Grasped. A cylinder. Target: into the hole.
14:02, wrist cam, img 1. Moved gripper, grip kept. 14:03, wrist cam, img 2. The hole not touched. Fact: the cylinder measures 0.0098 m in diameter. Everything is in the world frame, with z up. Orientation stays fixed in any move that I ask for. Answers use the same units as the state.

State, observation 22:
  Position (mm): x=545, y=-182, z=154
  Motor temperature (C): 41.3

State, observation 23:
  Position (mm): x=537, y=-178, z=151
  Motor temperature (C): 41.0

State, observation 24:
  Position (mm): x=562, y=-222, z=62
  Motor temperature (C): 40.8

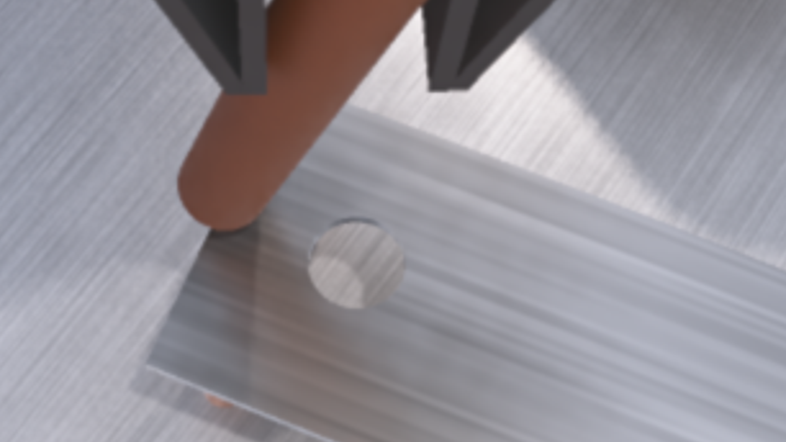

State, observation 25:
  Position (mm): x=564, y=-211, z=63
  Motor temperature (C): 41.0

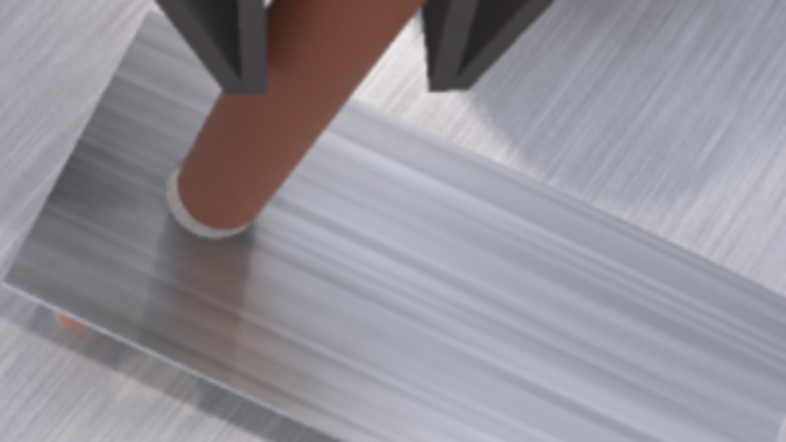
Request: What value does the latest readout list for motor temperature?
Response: 41.0 C
